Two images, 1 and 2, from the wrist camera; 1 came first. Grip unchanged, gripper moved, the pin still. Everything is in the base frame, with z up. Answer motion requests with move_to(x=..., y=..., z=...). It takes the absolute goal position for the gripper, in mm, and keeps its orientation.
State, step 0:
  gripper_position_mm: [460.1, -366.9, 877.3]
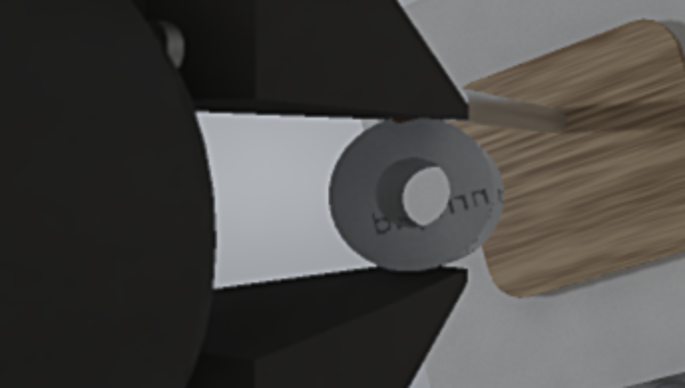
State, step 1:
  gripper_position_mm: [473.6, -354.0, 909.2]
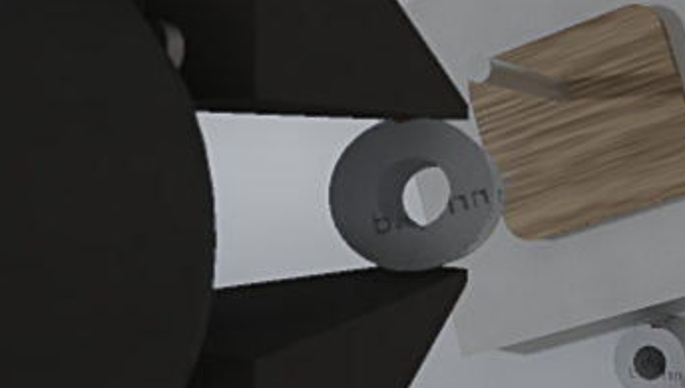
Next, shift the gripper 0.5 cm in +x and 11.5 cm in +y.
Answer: move_to(x=478.6, y=-239.0, z=909.2)

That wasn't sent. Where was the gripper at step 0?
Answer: [460.1, -366.9, 877.3]
